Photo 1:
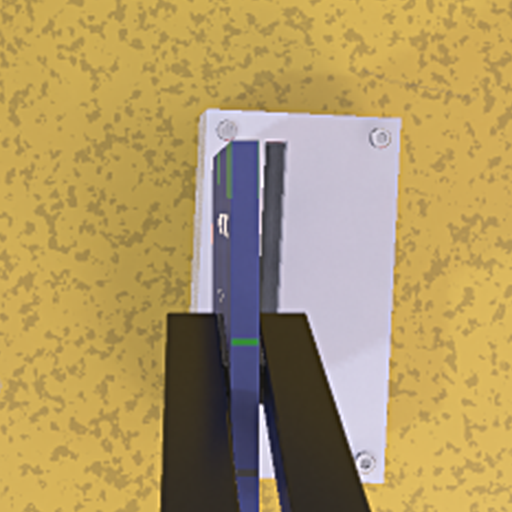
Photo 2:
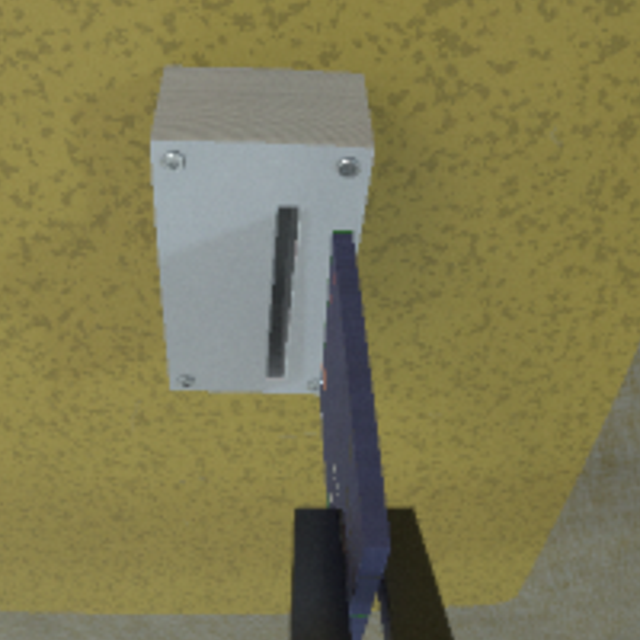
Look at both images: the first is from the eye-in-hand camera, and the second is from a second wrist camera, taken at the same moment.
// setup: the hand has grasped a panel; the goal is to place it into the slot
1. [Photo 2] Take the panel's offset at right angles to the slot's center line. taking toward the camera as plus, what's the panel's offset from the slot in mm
+3.9 mm
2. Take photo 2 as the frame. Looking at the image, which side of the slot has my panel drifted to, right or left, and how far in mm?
Right, 14.1 mm
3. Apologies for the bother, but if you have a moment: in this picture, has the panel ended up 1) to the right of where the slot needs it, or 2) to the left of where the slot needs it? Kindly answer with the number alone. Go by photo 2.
1
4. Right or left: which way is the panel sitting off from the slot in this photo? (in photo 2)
right
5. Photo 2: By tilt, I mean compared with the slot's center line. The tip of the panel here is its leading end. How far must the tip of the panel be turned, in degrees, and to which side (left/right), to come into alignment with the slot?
2 degrees, right
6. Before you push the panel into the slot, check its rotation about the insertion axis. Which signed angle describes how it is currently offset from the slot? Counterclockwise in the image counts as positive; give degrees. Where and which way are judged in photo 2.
+3°
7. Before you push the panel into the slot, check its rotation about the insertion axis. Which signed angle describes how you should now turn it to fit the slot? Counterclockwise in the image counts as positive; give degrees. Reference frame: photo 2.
-3°
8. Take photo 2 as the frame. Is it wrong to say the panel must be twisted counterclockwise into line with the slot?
Yes
